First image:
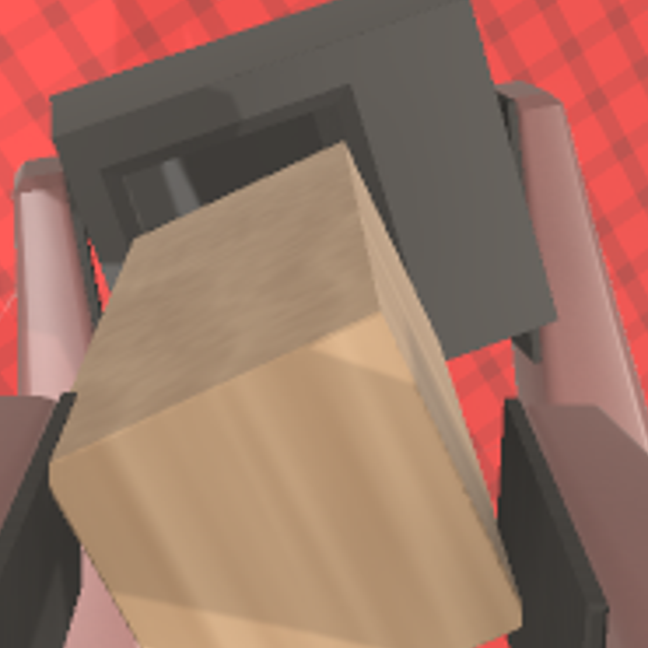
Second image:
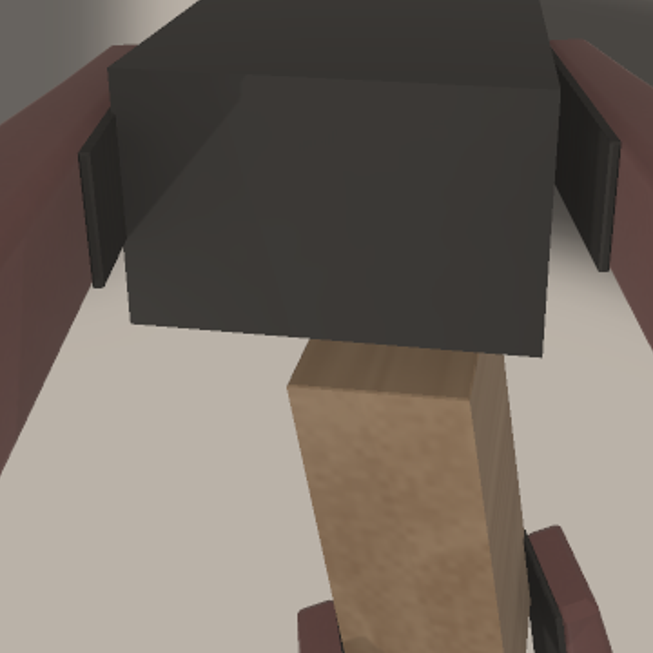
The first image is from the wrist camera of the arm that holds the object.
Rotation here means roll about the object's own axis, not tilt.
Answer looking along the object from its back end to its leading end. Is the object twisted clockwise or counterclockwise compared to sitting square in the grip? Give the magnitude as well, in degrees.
Counterclockwise, 27°
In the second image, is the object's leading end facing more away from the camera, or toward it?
Toward
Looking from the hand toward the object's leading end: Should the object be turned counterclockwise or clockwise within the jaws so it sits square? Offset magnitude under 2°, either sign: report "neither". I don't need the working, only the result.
Clockwise
